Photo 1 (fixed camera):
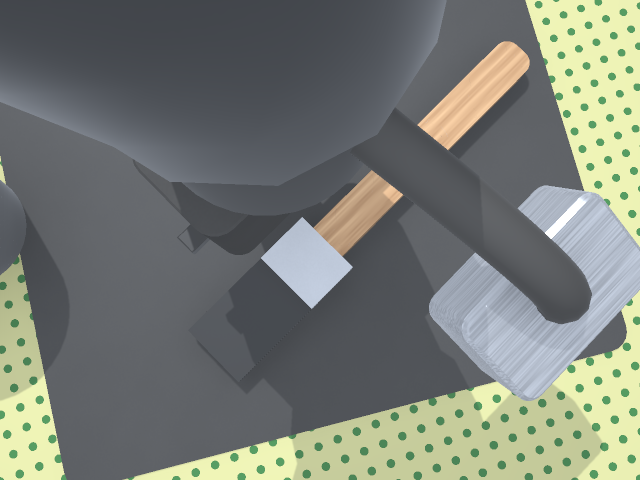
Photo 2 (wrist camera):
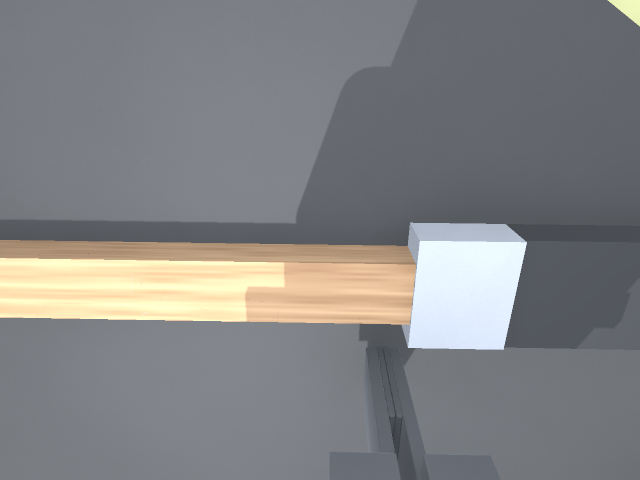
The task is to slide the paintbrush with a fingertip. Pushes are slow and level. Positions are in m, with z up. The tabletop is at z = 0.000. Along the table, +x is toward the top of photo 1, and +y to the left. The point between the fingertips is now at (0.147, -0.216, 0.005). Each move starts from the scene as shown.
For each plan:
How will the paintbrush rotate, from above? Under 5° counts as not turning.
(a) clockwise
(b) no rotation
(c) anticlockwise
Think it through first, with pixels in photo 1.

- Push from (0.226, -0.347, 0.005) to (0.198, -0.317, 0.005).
Center of mass: (349, 221)
Path: (562, 24) to (502, 80)
The line of the push goes through the center of mass.
That leaves almost no lever to turn it.
Answer: b

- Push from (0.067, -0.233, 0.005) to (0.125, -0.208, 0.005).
Center of mass: (349, 221)
Path: (324, 362) to (270, 234)
Looking along the push, its line passes 0.036 m left of the center of mass.
Pushing on the left turns it clockwise.
Answer: a

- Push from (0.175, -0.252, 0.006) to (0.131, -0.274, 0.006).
Center of mass: (349, 221)
Path: (365, 127) to (413, 222)
Looking along the push, its line passes 0.026 m left of the center of mass.
Pushing on the left turns it clockwise.
Answer: a
